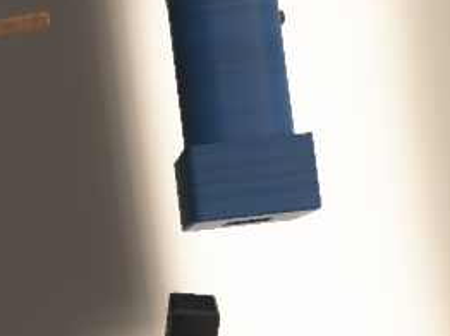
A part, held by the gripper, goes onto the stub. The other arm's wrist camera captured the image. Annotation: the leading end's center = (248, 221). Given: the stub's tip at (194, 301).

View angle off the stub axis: 66°
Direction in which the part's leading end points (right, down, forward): [0.11, 0.99, -0.05]
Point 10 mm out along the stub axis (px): (204, 214)
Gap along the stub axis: 5.0 mm
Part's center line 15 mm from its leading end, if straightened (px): (264, 96)
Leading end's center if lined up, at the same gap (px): (199, 259)
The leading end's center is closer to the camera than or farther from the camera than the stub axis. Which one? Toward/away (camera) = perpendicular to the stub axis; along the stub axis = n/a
Farther
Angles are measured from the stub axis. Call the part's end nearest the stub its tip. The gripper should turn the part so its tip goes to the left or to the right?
So the tip goes to the left.
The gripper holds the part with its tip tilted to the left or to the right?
The tip is tilted to the right.
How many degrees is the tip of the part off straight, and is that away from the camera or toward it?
23°, toward the camera
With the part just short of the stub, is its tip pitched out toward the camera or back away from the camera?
Out toward the camera
